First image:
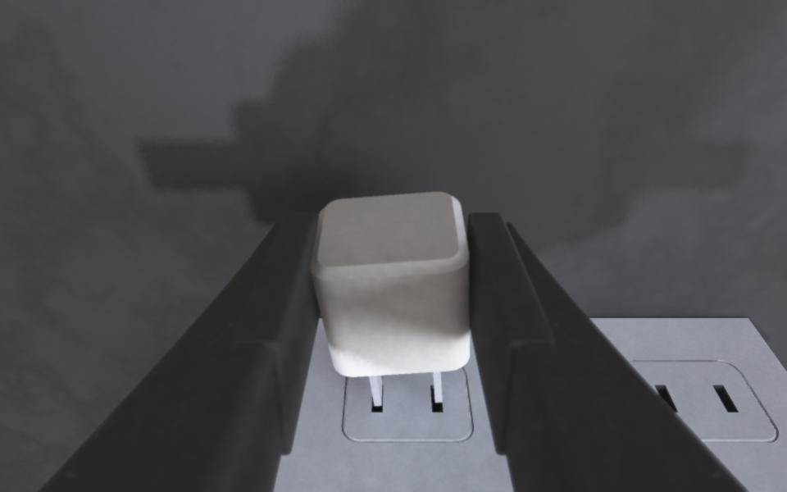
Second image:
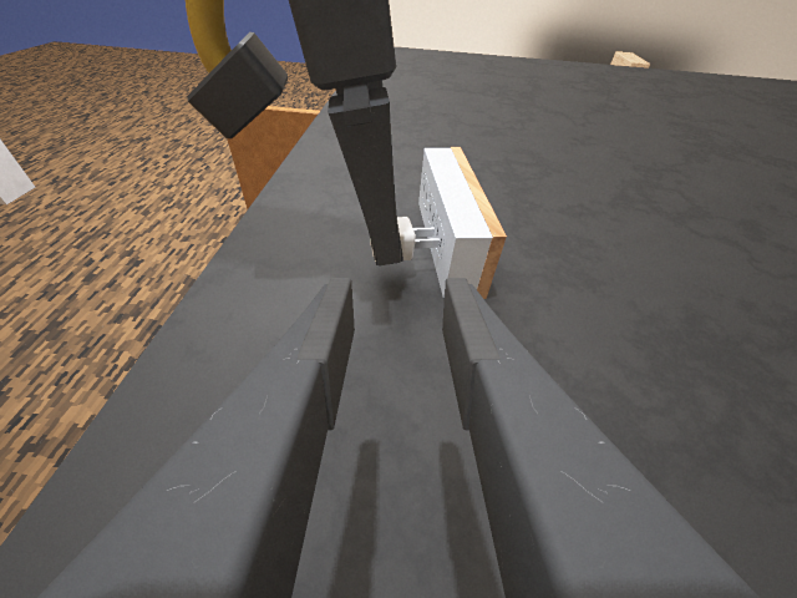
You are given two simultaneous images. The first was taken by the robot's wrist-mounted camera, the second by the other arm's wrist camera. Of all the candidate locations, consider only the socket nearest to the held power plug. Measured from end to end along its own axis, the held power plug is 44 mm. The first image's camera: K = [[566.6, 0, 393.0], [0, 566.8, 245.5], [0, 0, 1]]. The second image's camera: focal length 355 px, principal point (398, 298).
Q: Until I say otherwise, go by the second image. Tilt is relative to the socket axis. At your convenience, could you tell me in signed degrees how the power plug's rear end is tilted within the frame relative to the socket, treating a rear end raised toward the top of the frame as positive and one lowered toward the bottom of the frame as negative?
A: -2°
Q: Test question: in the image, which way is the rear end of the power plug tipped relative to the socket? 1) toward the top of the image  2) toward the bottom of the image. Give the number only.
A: 2
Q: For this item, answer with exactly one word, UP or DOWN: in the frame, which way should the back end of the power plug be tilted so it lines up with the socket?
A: UP
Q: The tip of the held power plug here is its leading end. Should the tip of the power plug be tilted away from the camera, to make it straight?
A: No
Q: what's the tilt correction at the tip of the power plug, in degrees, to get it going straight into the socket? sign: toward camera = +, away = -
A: +5°
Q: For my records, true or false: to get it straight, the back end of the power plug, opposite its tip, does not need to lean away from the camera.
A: False
